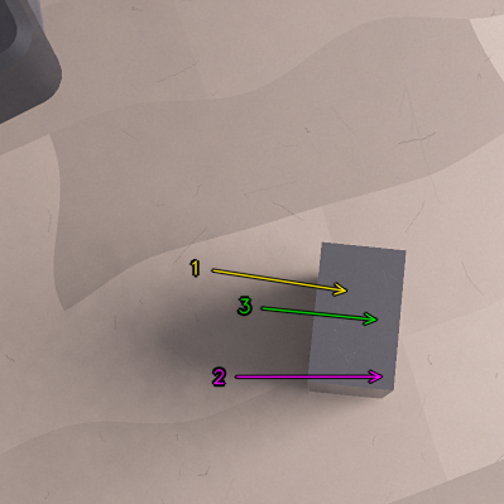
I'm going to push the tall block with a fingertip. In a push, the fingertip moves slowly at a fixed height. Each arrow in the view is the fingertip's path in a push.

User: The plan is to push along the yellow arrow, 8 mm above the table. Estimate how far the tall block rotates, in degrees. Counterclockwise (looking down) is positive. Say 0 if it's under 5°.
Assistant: -29
